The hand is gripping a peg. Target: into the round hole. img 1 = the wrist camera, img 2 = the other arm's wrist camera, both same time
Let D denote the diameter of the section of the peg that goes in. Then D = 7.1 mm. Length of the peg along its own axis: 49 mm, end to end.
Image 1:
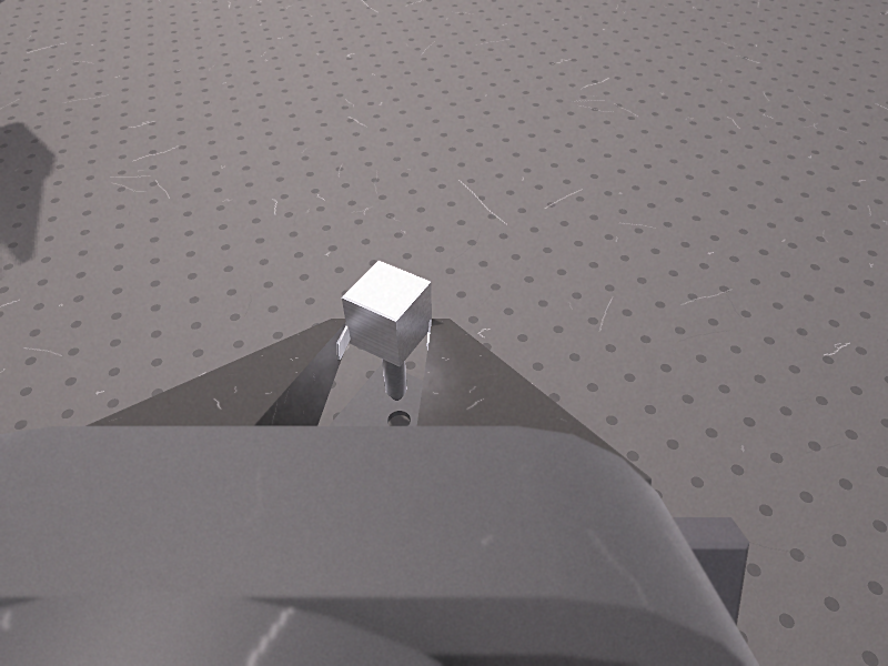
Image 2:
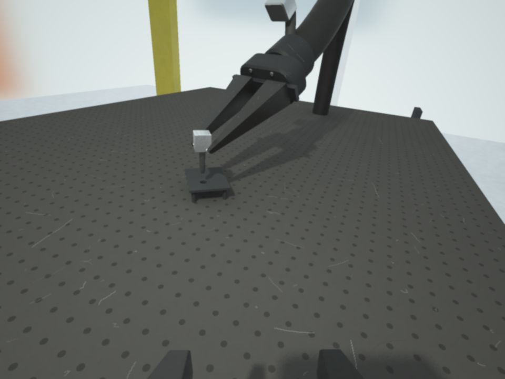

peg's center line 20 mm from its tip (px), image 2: x=202, y=157
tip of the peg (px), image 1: x=397, y=396
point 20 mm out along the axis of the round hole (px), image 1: x=395, y=383
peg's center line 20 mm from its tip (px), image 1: x=393, y=357

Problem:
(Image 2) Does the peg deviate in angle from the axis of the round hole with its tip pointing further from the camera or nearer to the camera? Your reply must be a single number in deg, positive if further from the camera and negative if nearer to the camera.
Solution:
0
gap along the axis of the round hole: 1.22 cm
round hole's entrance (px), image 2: x=203, y=182
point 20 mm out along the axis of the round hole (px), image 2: x=203, y=166
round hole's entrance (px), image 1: x=399, y=420
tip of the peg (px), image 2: x=202, y=173
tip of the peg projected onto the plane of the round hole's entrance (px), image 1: x=399, y=418
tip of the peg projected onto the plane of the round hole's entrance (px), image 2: x=202, y=182
